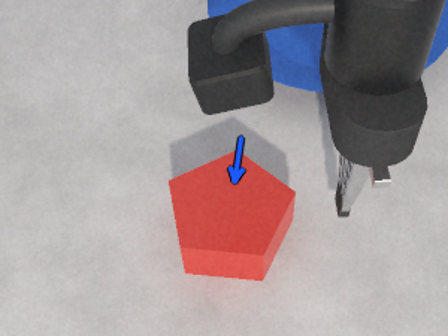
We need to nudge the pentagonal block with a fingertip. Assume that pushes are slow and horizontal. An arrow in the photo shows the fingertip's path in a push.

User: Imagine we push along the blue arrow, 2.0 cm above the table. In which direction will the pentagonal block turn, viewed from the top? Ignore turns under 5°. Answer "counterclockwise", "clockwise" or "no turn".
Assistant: no turn

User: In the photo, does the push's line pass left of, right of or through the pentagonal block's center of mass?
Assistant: Through it

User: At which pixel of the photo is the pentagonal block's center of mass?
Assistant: (229, 218)

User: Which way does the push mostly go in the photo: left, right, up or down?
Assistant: down

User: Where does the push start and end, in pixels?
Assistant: From (241, 138) to (234, 180)
